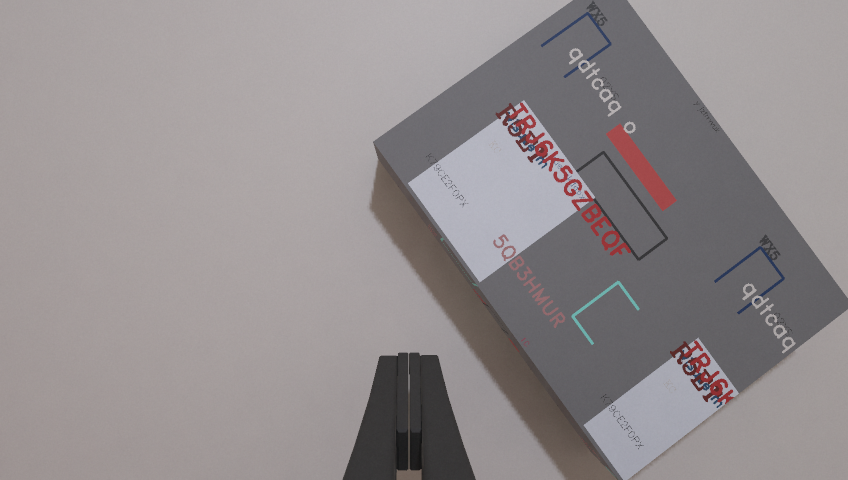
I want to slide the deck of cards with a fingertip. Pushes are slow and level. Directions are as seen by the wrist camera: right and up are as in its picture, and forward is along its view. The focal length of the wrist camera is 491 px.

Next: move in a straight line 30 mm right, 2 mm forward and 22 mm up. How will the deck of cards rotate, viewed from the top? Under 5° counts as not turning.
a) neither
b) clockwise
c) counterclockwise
a
